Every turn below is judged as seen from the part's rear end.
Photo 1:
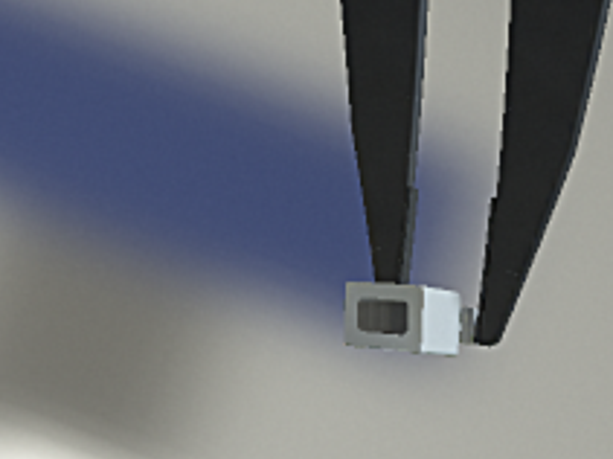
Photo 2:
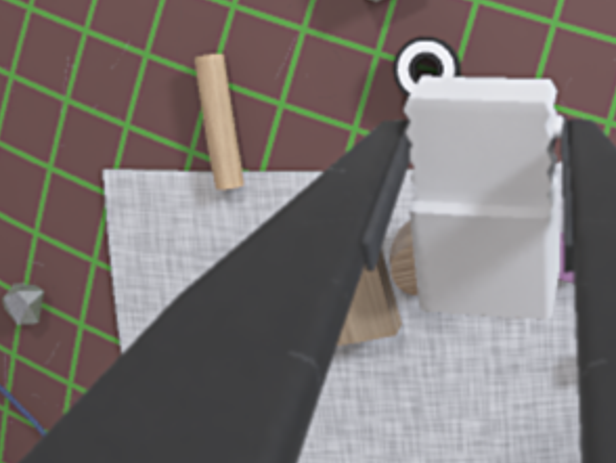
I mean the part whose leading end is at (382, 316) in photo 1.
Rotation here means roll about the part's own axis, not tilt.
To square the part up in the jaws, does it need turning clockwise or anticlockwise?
anticlockwise
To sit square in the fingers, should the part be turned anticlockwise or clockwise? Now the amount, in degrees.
5° anticlockwise
